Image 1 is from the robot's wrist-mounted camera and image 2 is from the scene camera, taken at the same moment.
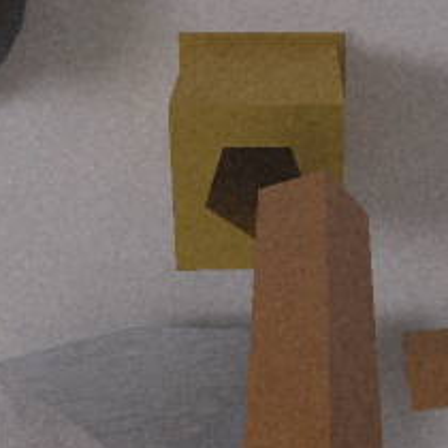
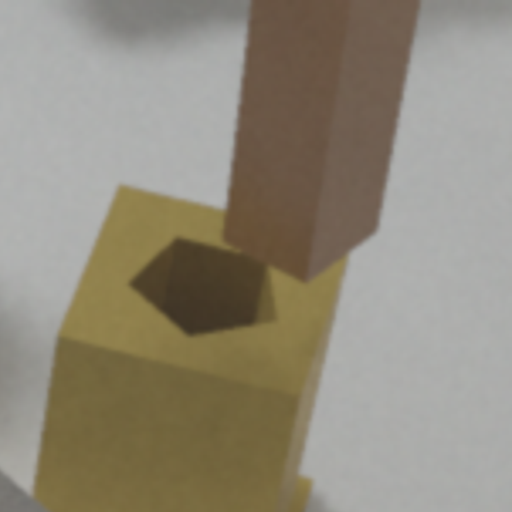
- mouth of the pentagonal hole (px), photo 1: (257, 190)
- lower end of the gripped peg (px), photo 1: (308, 215)
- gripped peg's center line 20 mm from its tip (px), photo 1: (308, 300)
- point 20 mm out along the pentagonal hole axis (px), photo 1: (254, 236)
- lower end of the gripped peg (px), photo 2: (296, 216)
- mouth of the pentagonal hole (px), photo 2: (207, 287)
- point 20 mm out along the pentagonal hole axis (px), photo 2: (233, 155)
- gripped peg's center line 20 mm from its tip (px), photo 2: (312, 112)
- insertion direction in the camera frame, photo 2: [-0.07, 0.66, 0.75]
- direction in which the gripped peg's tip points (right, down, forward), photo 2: [0.03, 0.44, 0.90]
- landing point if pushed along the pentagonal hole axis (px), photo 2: (278, 301)
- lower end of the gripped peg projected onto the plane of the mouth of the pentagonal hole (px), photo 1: (307, 186)

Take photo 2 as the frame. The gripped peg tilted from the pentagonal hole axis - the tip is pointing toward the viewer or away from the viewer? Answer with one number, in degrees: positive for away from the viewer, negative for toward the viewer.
+16

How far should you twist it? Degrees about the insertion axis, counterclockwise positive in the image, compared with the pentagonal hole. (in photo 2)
-21

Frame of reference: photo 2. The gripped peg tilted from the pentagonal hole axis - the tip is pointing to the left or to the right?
right

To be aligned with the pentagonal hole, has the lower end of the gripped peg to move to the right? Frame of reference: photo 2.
no

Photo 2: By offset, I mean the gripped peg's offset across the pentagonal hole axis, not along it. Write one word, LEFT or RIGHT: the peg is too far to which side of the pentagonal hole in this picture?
RIGHT

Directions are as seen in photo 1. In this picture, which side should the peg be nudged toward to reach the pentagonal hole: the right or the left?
It should be nudged toward the left.

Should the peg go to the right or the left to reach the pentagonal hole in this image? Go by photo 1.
The left
